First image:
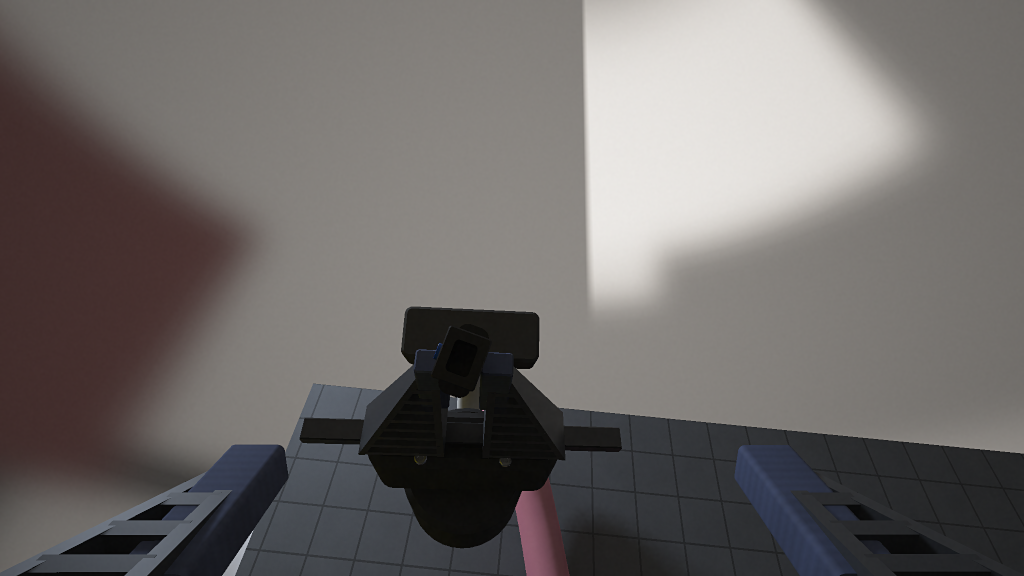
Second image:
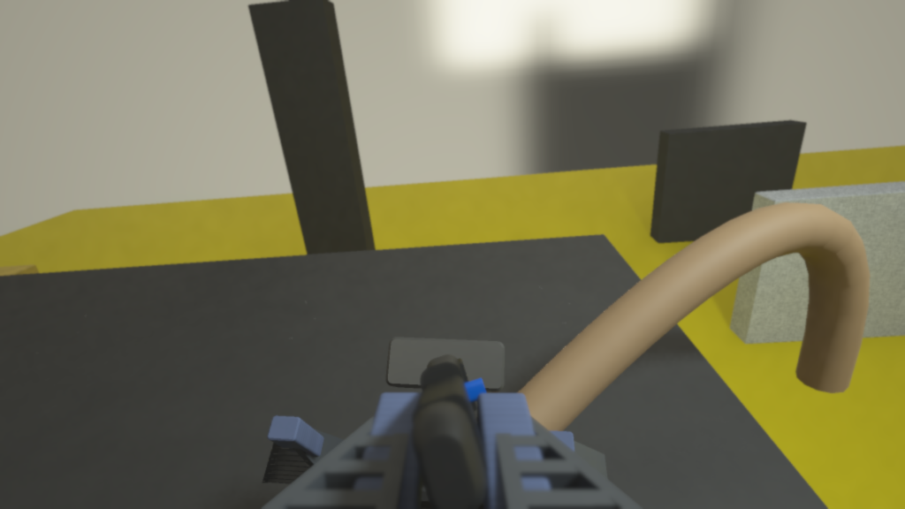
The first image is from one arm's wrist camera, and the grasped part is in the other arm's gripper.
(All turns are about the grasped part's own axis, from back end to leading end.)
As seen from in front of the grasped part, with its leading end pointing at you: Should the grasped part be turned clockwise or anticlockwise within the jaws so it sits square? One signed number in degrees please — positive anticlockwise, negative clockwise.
18
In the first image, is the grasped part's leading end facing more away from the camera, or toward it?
Toward
